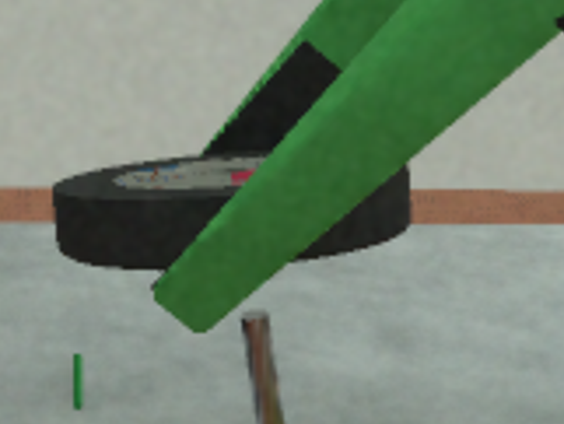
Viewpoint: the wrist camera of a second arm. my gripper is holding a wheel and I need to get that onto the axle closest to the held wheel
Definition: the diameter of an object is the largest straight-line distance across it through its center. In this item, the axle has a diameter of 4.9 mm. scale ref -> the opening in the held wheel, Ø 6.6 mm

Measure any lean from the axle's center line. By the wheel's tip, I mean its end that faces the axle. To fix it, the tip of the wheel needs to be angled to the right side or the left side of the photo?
It needs to be angled to the right side.
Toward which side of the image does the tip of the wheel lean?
Left
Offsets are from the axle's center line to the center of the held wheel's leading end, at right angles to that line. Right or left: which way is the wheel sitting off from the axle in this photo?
left
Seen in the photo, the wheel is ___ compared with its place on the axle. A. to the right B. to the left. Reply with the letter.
B
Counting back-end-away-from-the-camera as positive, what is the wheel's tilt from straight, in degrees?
5 degrees
